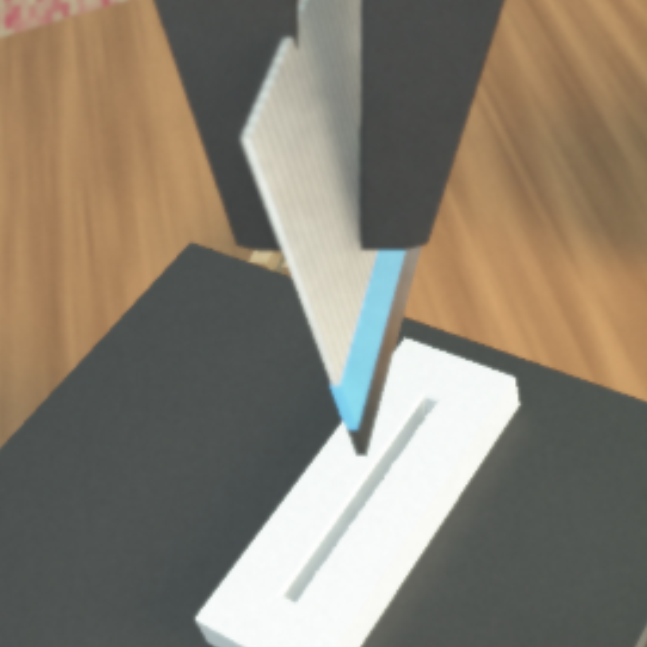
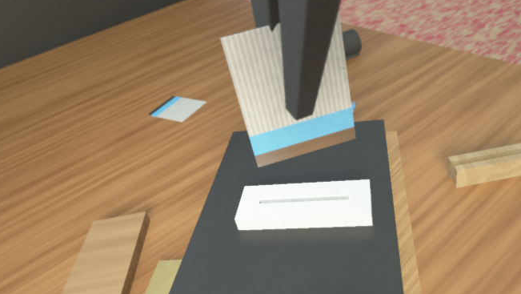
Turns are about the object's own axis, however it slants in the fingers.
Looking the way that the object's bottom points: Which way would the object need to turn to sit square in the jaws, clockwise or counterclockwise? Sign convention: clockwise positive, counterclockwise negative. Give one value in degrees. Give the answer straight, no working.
-14
